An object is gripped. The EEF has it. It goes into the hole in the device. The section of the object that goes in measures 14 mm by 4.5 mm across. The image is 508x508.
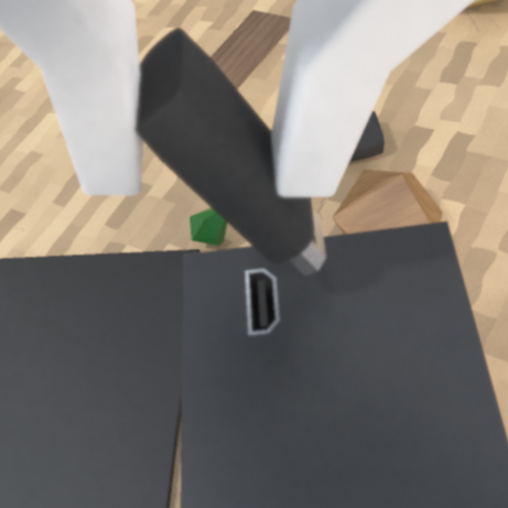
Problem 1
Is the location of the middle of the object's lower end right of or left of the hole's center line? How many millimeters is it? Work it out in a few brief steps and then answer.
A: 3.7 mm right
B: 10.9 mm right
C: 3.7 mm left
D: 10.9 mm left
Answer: Lower end at [313, 243], hole at [262, 300]
Gap along the axis ≈ 7.8 mm
Pushed straight in, it lands at [313, 268]
Its miss has a component of 54.3 px right
Scale that way ≈ 4.99 px/mm
Offset = 54.3 / 4.99 = 10.9 mm
Answer: B

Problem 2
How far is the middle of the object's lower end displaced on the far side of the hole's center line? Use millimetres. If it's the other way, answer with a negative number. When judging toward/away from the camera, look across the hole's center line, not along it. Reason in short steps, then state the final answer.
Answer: Lower end at [313, 243], hole at [262, 300]
Gap along the axis ≈ 7.8 mm
Pushed straight in, it lands at [313, 268]
Its miss has a component of 26.5 px away from the camera
Scale that way ≈ 4.02 px/mm
Offset = 26.5 / 4.02 = 6.6 mm
Answer: 6.6

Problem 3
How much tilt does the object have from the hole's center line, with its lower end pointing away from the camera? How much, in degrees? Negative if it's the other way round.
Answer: -3

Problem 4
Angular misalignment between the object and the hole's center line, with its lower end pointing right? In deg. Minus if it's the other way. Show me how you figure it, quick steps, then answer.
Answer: Lower end at [313, 243]
30 mm back along its center line: [218, 142]
If it were straight, that would be at [311, 113]
The difference has a component of 95.8 px left
At about 6.64 px/mm, that's 95.8 / 6.64 = 14.4 mm
Its rear end leans asin(14.4 / 30) = 29° that way, so its lower end points right
Answer: 29
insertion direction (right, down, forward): [0.21, 0.46, 0.86]
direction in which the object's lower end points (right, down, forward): [0.65, 0.40, 0.64]
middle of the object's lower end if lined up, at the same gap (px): [258, 277]
